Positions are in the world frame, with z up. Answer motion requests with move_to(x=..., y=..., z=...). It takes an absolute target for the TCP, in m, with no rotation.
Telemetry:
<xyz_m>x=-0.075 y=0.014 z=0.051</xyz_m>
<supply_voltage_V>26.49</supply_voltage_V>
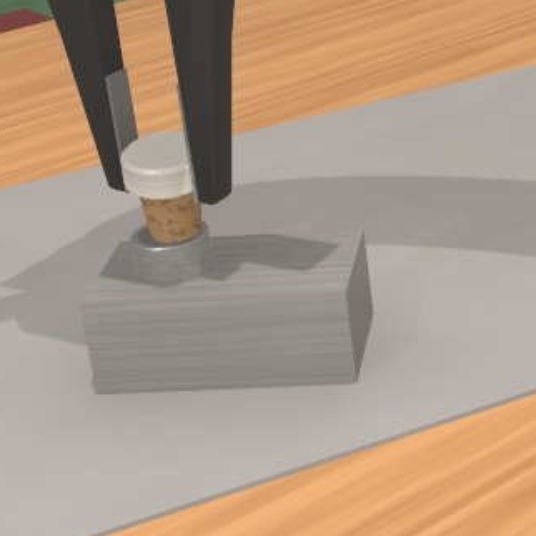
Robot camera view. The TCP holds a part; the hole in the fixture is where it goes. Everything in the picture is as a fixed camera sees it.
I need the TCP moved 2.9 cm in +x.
move_to(x=-0.046, y=0.014, z=0.051)
